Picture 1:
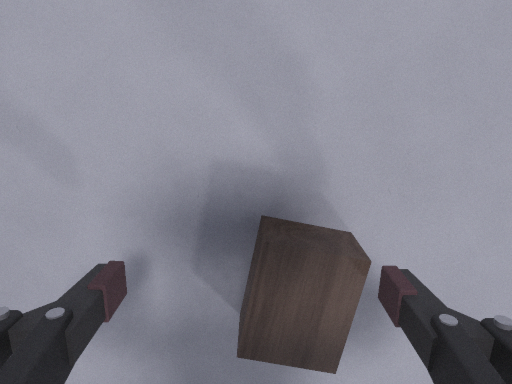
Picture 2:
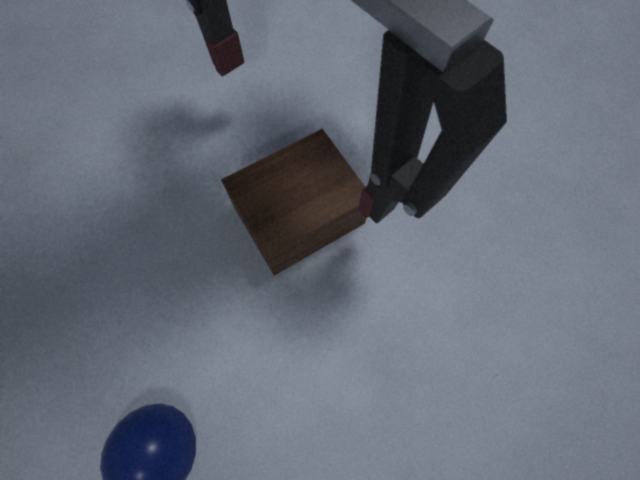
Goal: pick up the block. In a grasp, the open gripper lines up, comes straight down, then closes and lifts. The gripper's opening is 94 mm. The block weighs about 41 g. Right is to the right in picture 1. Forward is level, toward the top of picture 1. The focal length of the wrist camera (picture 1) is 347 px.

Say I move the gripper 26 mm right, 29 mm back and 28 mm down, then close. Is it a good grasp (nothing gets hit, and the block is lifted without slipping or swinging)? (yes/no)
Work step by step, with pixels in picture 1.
Open fingertips: (208, 303) and (407, 306)
Their height above the table: 8 mm
Way in: clear.
The fingers overlap it by 22 mm from their tips.
Width at the pads: 43 mm
Once gripped, the pads press on it head-on.
Weight: about 41 g
Center of mass: (297, 291), 11 mm horizontally from the middle of where it's gripped
The pads can hold that.
Answer: yes

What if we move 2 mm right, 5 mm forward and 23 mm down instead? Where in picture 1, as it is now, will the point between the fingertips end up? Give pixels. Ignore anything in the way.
(258, 241)

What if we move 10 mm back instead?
(253, 303)

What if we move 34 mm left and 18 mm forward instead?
(157, 235)
